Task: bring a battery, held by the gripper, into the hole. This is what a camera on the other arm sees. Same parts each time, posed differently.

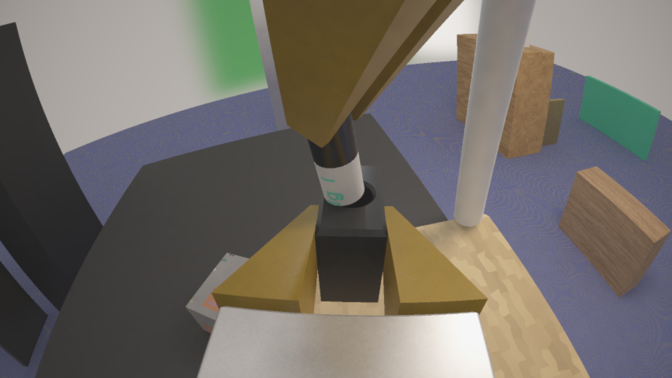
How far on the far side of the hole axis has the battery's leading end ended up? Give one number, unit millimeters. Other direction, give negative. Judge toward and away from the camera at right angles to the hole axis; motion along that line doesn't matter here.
-3
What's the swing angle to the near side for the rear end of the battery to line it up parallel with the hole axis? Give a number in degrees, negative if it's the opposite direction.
-8
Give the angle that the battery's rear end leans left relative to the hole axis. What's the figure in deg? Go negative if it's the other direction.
9
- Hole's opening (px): (351, 192)

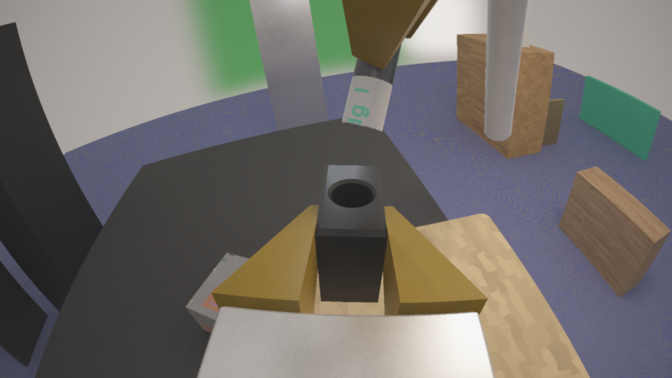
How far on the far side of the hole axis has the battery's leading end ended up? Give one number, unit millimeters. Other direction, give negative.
15
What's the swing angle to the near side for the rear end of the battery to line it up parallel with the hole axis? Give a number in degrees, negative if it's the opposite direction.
29
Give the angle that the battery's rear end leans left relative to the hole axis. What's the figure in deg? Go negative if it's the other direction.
-12
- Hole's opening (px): (351, 192)

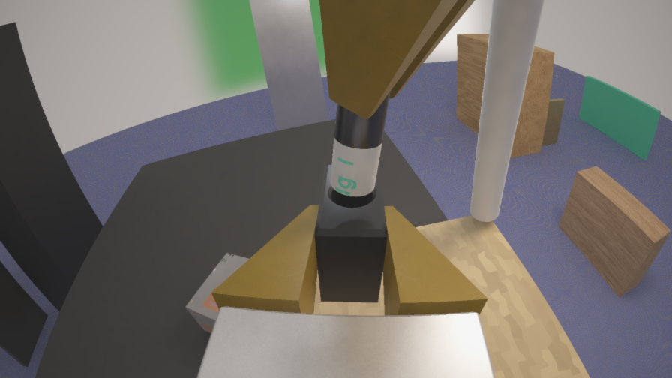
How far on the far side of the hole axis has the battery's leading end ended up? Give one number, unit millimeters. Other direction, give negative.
-9
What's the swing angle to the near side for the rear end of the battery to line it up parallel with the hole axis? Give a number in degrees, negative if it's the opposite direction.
1
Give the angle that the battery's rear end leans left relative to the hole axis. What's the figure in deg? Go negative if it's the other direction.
-5
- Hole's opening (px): (351, 192)

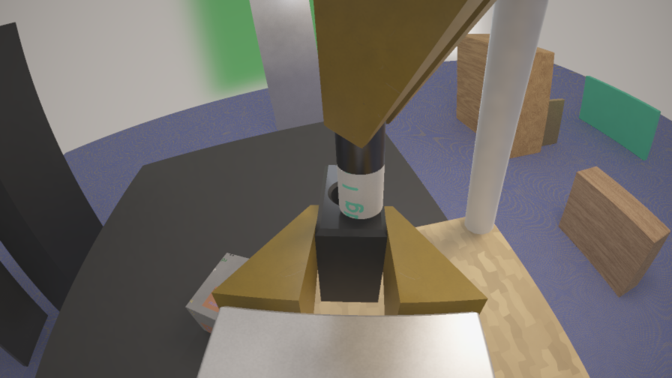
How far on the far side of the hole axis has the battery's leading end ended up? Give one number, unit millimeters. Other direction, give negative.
-14
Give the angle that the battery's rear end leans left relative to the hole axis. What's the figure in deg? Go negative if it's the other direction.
2
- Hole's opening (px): (351, 192)

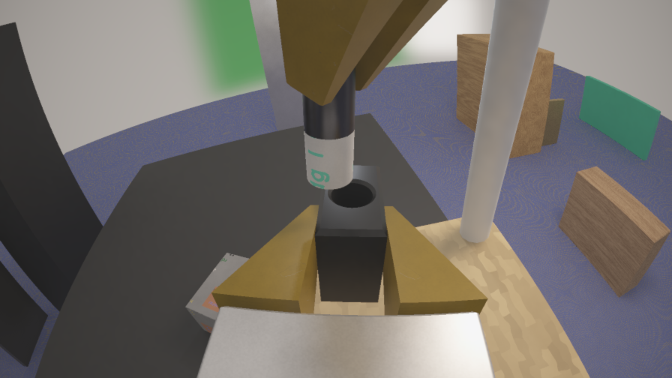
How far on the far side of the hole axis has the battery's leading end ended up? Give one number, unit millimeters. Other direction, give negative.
-12
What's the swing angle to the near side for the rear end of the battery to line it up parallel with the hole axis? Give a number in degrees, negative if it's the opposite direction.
-1
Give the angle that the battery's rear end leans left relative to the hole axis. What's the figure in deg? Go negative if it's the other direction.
-1
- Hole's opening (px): (351, 192)

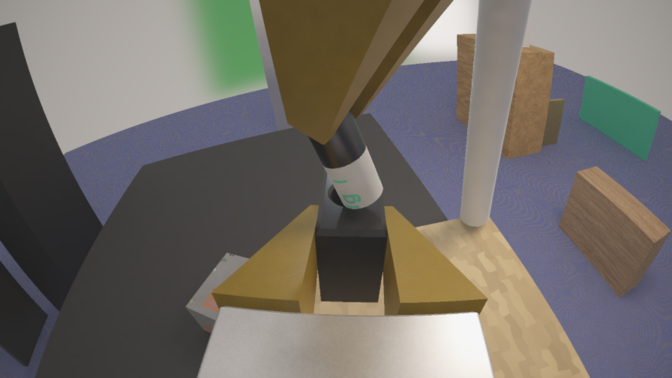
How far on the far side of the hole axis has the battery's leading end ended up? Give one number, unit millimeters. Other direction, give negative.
-9
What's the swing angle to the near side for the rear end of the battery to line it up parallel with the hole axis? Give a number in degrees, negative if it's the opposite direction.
-2
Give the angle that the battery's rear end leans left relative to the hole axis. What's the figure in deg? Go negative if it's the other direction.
22
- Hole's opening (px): (351, 192)
